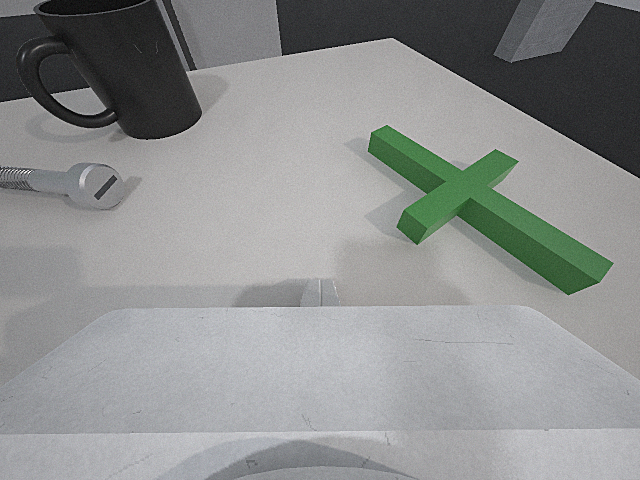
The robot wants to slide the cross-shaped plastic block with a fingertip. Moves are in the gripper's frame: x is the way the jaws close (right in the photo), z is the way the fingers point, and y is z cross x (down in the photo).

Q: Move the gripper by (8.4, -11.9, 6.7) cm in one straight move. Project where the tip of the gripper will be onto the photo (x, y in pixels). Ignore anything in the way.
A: (447, 69)

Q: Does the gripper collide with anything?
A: No

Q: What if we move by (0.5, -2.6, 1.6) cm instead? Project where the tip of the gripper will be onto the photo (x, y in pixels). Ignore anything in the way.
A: (328, 229)
